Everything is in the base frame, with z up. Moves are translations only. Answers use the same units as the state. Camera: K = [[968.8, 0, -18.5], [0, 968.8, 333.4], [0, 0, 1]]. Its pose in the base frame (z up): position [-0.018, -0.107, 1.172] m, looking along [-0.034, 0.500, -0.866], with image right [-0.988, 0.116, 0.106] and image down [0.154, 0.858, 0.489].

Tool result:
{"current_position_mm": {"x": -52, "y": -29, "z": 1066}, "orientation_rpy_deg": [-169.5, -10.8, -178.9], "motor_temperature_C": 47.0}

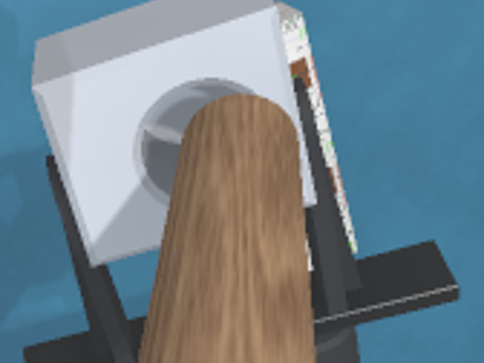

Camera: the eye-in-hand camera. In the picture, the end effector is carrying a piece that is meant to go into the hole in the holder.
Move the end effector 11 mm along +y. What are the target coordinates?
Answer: {"x": -52, "y": -18, "z": 1066}

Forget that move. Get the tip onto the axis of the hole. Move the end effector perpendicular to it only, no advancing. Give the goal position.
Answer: {"x": -45, "y": -28, "z": 1065}

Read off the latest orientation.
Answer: [-169.5, -10.8, -178.9]
